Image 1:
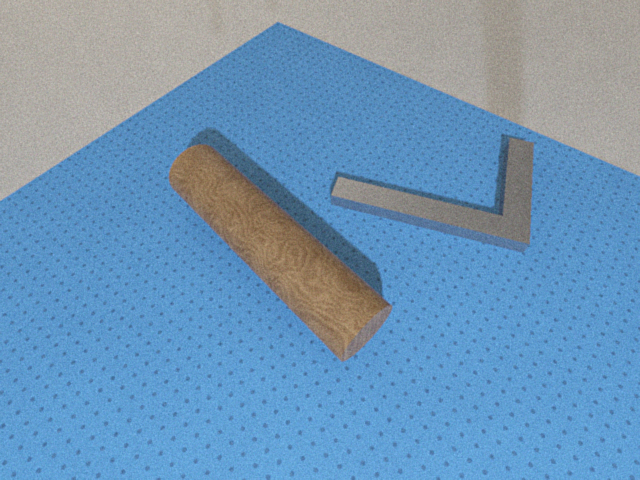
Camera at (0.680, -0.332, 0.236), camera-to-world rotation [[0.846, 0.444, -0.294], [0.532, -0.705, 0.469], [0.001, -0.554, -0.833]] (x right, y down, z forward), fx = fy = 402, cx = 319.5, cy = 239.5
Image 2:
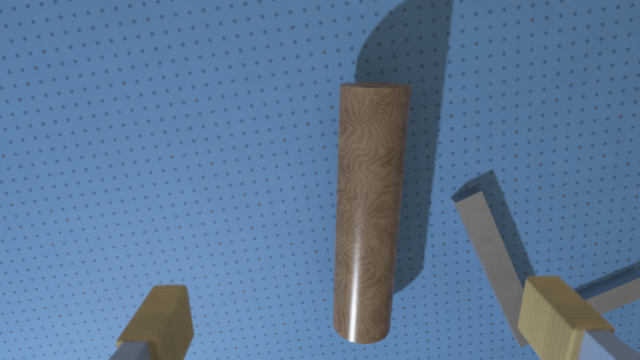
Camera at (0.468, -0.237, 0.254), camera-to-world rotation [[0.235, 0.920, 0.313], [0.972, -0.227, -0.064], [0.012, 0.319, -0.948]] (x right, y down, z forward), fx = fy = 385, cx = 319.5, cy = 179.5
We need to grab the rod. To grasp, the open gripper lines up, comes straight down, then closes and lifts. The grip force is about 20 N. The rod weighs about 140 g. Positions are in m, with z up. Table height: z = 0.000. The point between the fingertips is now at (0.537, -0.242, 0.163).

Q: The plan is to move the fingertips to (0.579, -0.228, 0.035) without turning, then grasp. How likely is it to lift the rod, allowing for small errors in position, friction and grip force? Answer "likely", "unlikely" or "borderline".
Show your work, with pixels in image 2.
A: Open fingertips: (298, 230) and (445, 226)
Their height above the table: 0.035 m
Way in: clear.
The fingers overlap it by 0.007 m from their tips.
They meet a corner or a slope.
That's too steep for friction to hold.
Answer: unlikely
